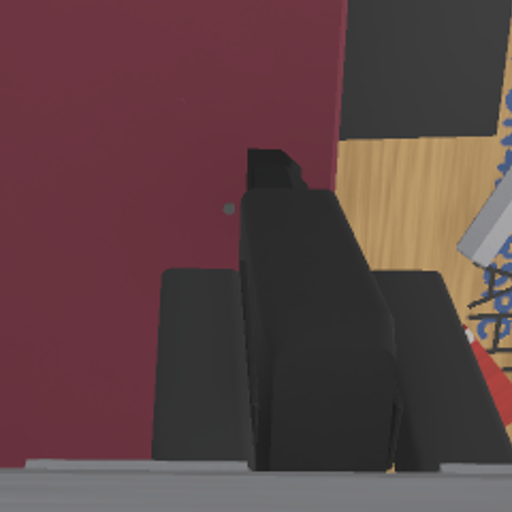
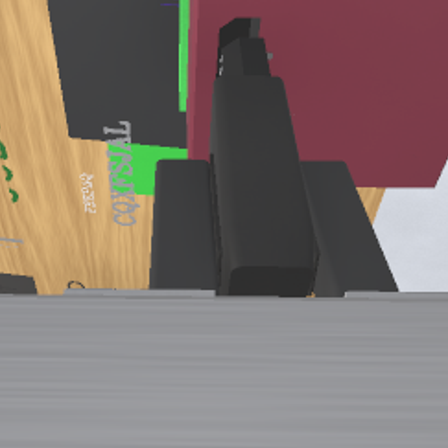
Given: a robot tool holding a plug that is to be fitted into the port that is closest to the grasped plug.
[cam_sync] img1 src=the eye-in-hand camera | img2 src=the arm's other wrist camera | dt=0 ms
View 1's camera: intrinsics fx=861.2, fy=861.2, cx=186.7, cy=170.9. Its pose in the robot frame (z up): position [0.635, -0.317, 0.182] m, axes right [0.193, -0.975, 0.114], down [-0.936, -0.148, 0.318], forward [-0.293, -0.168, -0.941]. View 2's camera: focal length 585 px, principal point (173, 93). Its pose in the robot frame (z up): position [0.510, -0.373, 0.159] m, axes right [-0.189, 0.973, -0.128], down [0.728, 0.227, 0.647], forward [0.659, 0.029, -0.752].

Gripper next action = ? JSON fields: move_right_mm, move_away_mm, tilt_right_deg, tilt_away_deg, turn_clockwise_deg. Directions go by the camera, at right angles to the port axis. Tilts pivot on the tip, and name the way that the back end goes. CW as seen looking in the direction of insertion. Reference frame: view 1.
{"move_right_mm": 0.0, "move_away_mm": 0.0, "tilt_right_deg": 0, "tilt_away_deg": 0, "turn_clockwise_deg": 0}
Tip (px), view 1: (276, 225)
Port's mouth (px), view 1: (272, 208)
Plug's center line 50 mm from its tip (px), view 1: (322, 404)
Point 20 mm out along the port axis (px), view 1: (284, 258)
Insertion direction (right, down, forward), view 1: [0.01, -0.32, 0.95]
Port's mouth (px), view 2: (236, 55)
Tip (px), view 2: (239, 74)
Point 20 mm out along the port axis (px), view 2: (244, 113)
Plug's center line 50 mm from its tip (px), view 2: (262, 272)
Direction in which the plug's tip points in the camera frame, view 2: [0.01, -0.65, 0.76]
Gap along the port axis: 0.0072 m
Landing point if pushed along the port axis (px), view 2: (236, 55)
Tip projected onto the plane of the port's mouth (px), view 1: (272, 208)
